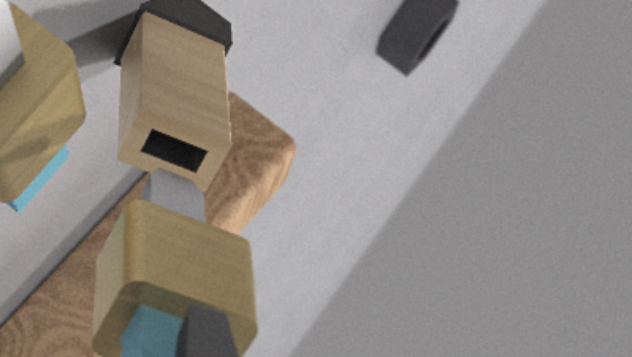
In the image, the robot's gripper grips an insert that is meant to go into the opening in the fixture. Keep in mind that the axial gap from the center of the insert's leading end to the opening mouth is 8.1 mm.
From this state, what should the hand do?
It's lined up and straight, so push it straight in.
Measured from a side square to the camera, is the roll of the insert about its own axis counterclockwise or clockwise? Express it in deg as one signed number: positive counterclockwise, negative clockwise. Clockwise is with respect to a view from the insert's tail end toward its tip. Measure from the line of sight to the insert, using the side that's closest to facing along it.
-25
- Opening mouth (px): (174, 151)
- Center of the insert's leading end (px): (172, 179)
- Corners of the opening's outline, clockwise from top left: (152, 129), (207, 151), (195, 172), (141, 150)
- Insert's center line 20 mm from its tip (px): (173, 259)
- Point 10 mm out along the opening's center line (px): (174, 187)
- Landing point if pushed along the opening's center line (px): (172, 150)
